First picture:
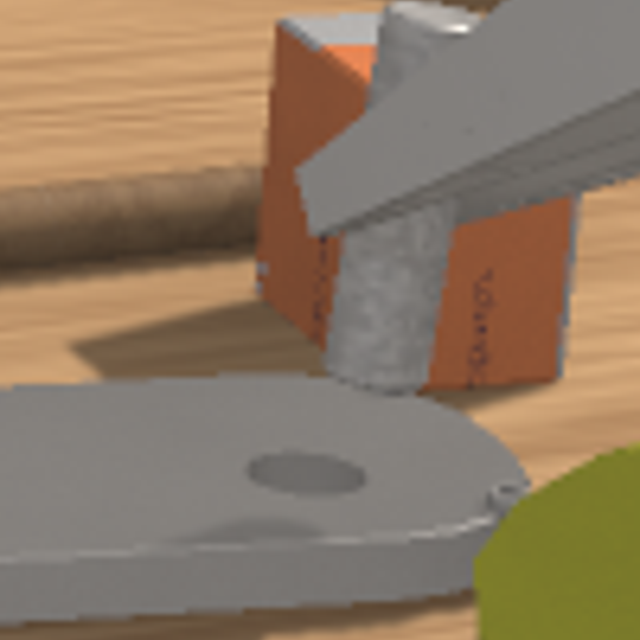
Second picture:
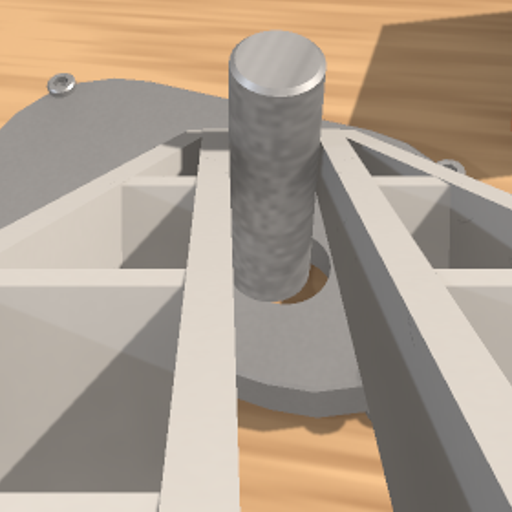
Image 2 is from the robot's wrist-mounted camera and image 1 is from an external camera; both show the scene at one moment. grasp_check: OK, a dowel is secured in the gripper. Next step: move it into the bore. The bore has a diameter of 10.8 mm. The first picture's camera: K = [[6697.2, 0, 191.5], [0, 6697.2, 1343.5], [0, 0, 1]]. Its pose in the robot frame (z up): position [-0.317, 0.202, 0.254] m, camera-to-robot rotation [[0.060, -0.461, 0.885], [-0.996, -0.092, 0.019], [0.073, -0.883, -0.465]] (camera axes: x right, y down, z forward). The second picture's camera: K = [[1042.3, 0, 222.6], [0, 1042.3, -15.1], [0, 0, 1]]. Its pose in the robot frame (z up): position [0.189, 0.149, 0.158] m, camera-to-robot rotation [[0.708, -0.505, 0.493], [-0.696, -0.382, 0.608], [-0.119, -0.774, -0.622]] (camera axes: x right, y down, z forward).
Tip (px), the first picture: (373, 378)
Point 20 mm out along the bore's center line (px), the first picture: (324, 256)
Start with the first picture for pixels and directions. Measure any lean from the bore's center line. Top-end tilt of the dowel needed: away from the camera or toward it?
The top end needs tilting 5° toward the camera.
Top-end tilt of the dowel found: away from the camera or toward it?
The top end is tilted 5° away from the camera.
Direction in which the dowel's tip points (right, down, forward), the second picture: [0.00, 0.79, 0.62]
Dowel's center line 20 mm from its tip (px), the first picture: (412, 151)
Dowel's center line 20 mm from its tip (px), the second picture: (273, 146)
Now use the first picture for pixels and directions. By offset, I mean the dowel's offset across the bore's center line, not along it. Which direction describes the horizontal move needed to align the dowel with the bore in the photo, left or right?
Left
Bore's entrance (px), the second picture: (287, 267)
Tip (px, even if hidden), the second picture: (268, 270)
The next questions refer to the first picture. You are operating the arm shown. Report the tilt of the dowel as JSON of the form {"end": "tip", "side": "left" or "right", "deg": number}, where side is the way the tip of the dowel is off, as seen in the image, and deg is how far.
{"end": "tip", "side": "left", "deg": 4}
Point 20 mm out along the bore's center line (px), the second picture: (273, 160)
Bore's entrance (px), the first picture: (306, 474)
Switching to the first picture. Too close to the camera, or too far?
Too close.
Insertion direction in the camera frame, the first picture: [-0.07, 0.88, 0.46]
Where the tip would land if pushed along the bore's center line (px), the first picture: (362, 508)
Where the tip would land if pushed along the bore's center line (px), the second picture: (277, 330)
